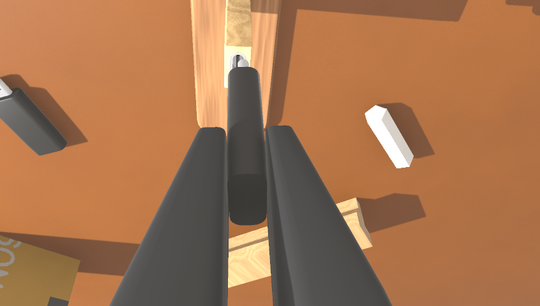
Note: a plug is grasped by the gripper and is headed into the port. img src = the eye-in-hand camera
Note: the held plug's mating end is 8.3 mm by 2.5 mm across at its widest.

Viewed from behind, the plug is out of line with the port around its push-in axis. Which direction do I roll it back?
Clockwise
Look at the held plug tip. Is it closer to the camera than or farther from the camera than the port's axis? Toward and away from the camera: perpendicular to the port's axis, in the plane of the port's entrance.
closer
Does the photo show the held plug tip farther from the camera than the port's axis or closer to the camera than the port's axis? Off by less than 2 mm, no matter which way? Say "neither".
closer
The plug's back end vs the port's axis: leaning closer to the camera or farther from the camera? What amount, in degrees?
closer, 2 deg
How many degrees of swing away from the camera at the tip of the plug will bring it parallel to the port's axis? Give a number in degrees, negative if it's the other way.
-2
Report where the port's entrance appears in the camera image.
x=237, y=69
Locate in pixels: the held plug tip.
x=243, y=74
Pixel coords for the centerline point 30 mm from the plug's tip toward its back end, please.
x=246, y=171
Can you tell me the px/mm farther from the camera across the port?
3.3
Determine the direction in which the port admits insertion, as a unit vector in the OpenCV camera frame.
[-0.05, -0.73, 0.69]
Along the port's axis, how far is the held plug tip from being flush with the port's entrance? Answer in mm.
9 mm
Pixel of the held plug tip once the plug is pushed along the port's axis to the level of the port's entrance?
x=243, y=52
